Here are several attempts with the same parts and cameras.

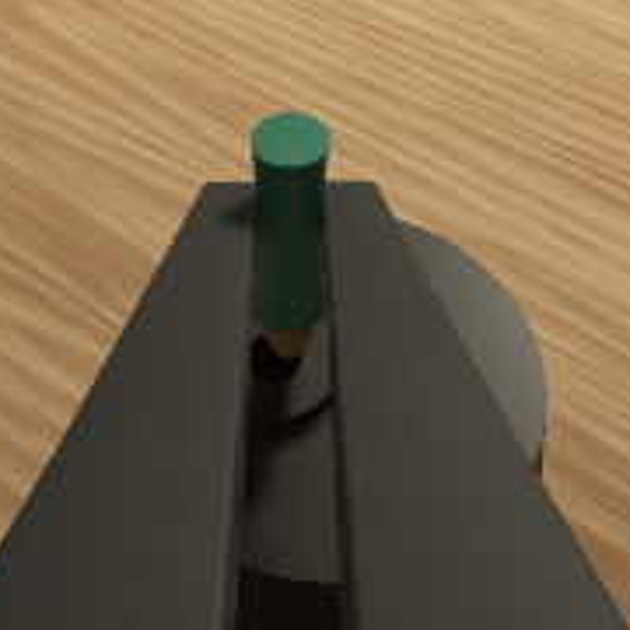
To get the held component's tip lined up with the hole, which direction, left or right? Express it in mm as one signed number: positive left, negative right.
2.2
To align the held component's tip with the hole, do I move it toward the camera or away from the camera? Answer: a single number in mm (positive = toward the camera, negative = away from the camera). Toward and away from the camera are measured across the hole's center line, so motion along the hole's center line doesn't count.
-0.1
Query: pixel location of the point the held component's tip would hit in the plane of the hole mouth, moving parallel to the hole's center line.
[289, 357]

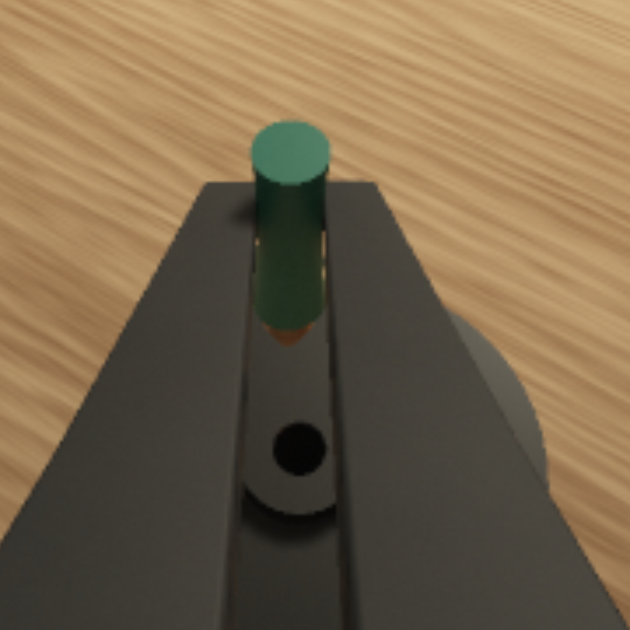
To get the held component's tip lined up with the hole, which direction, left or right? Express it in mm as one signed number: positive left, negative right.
-1.7
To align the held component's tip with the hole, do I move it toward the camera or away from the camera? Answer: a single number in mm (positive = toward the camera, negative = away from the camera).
-3.0
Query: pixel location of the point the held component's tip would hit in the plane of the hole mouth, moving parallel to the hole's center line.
[287, 469]

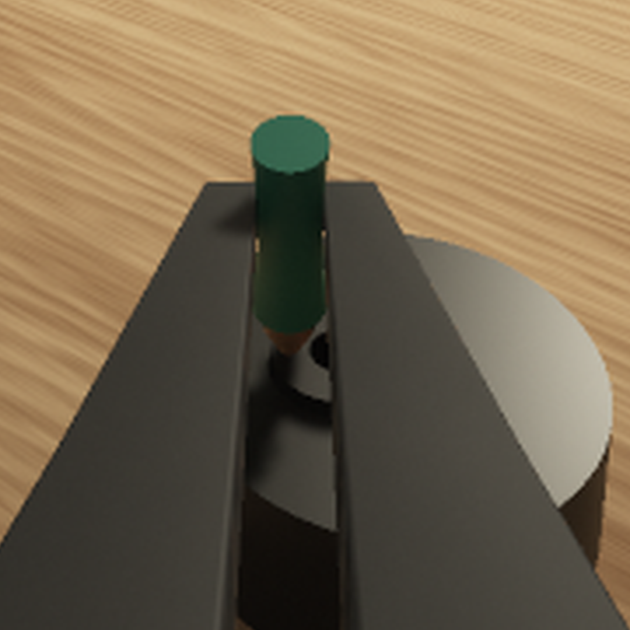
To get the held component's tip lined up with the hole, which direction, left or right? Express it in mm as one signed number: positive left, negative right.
-6.5
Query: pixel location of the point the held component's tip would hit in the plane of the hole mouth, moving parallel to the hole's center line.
[289, 347]

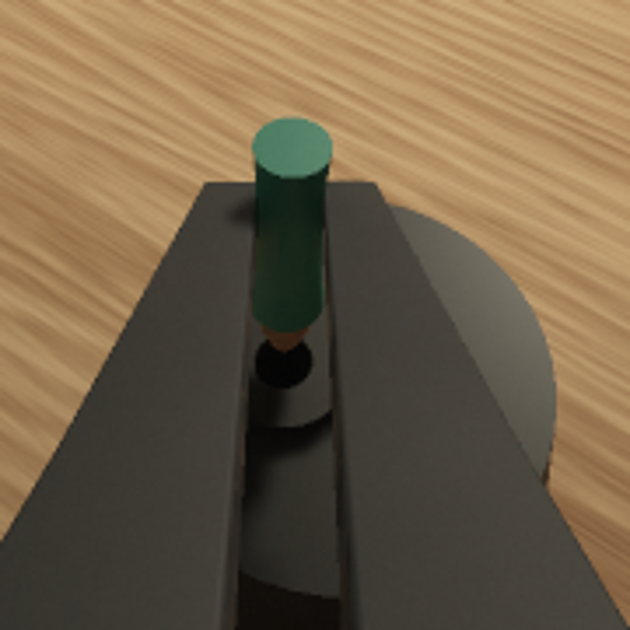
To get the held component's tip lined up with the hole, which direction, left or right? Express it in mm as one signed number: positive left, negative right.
0.1
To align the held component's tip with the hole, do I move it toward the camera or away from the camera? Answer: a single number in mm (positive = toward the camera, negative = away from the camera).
1.6
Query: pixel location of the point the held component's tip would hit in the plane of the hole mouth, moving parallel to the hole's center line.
[284, 350]

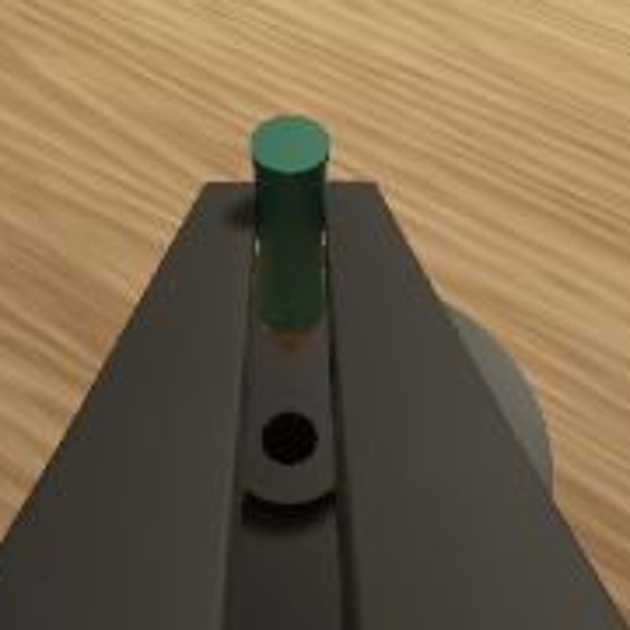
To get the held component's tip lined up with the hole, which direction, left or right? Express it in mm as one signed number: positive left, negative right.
0.0
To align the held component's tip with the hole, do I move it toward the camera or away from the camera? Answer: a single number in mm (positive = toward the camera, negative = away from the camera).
0.0
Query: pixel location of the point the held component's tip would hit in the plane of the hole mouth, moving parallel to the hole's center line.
[289, 437]

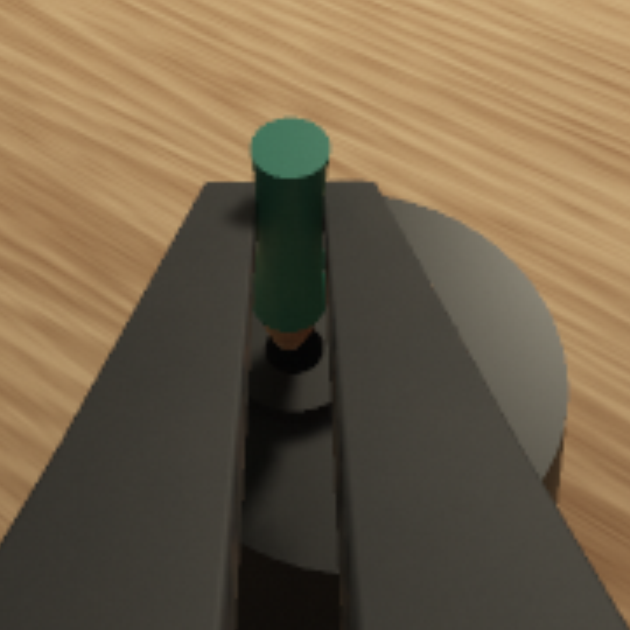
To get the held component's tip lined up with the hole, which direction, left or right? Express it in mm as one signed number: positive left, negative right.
-0.7
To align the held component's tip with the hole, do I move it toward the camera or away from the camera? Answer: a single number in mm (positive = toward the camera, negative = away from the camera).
1.0
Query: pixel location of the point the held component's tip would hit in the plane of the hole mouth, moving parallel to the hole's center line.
[288, 340]

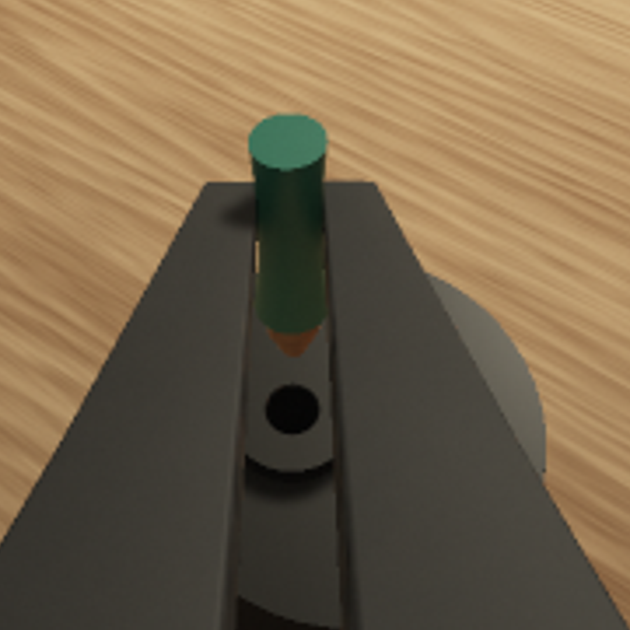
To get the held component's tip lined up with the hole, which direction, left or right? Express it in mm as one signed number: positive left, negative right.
0.2
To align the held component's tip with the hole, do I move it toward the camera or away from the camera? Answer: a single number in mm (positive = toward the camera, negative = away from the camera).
-6.5
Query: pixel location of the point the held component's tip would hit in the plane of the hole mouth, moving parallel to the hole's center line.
[293, 453]
